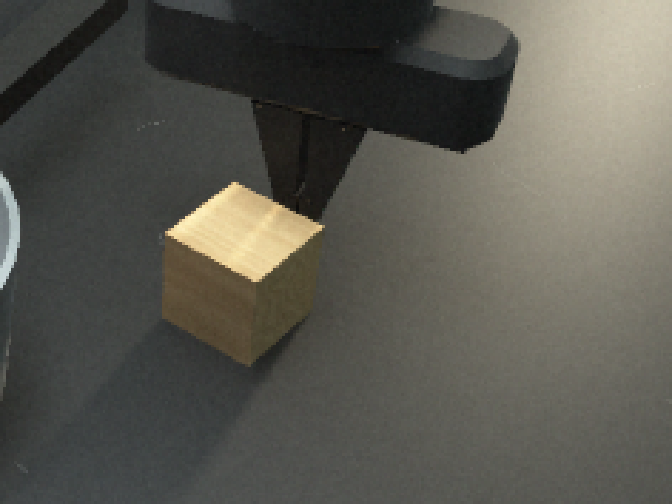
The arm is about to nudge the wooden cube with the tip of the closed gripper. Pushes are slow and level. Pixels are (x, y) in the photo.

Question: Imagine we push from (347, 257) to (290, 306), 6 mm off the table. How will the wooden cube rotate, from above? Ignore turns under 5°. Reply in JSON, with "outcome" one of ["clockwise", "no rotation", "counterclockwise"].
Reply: {"outcome": "clockwise"}
